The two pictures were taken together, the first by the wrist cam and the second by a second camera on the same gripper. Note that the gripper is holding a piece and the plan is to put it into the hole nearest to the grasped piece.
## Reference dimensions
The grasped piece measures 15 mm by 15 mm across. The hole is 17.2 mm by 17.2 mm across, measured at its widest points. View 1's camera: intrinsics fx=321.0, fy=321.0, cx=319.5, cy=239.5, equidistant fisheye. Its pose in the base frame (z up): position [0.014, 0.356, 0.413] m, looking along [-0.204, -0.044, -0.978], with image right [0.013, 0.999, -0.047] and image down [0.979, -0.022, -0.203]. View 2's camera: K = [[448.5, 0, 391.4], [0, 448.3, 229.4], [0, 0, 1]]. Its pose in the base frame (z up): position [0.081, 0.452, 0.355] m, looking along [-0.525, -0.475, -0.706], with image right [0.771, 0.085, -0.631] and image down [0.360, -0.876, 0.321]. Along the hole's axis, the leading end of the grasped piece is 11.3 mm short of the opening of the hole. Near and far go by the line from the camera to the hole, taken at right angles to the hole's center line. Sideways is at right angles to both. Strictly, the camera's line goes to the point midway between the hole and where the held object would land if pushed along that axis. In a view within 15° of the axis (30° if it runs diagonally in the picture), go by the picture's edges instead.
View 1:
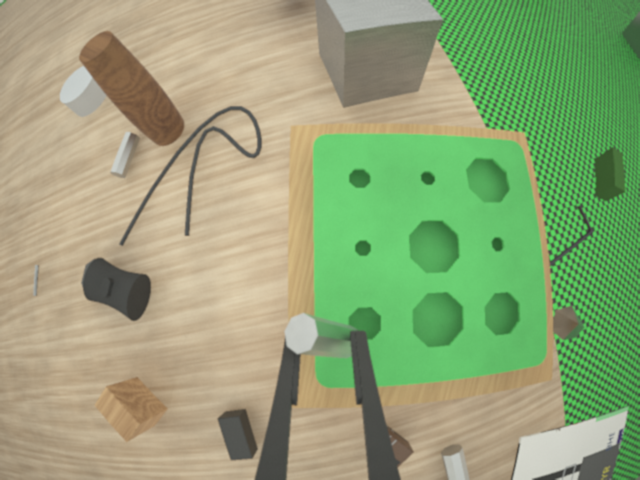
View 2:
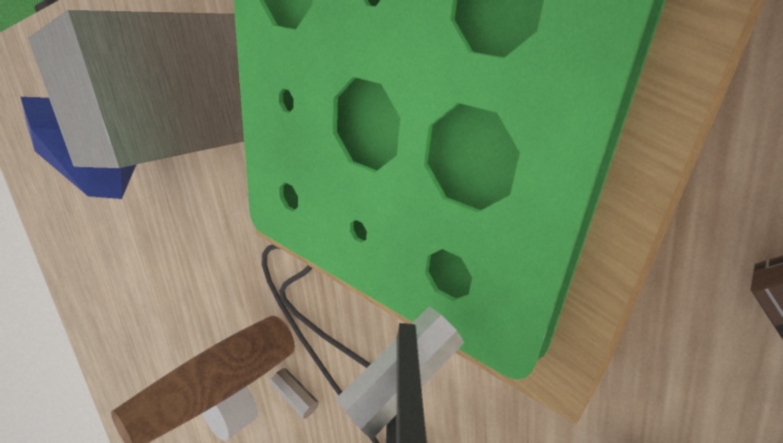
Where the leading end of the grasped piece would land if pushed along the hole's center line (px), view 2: (463, 309)
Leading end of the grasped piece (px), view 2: (444, 325)
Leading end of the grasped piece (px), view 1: (348, 341)

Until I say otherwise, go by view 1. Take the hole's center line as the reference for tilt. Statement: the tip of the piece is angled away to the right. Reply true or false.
true

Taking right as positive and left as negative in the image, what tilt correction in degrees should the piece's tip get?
-30.7°

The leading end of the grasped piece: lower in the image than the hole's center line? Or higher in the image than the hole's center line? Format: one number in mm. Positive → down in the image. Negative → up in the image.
8.0
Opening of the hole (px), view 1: (365, 323)
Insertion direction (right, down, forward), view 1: [0.05, 0.20, 0.98]
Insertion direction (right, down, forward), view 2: [0.63, -0.32, 0.71]

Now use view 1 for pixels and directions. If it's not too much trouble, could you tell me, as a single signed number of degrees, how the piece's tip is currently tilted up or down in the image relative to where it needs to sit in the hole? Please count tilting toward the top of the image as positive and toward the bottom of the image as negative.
-10.4°

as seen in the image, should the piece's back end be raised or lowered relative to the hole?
it should be lowered.
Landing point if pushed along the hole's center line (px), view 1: (347, 339)
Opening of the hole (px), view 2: (447, 275)
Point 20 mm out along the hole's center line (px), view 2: (410, 302)
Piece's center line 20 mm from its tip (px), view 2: (398, 372)
